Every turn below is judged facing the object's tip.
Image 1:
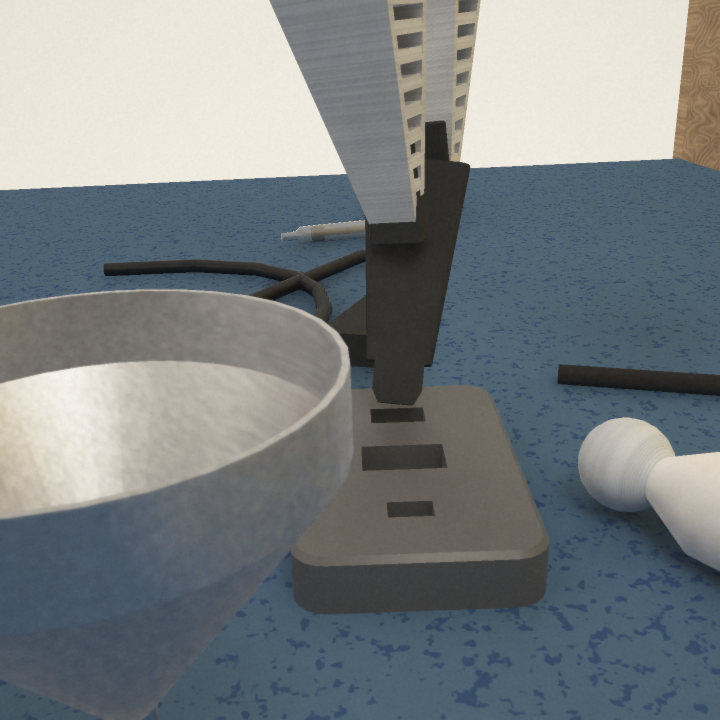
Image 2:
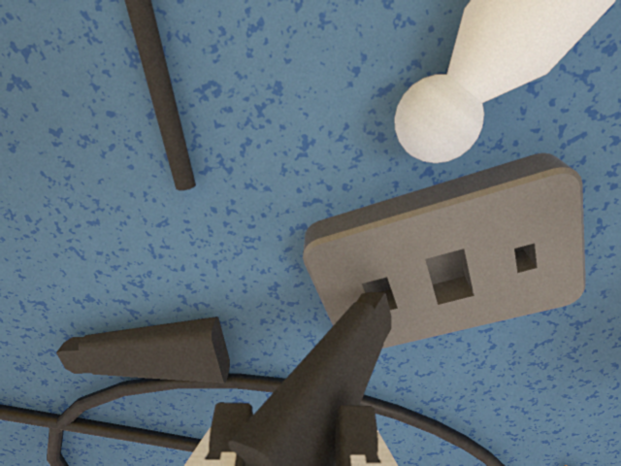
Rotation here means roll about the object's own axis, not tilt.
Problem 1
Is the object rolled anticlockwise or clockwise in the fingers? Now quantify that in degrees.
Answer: 22° clockwise
